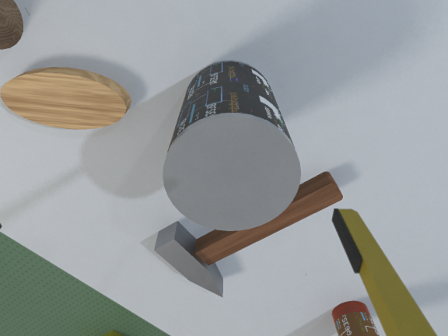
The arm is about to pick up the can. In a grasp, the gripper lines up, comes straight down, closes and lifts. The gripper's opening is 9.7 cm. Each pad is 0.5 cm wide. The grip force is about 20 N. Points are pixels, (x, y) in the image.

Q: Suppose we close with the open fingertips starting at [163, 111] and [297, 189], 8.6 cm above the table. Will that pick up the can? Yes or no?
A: Yes
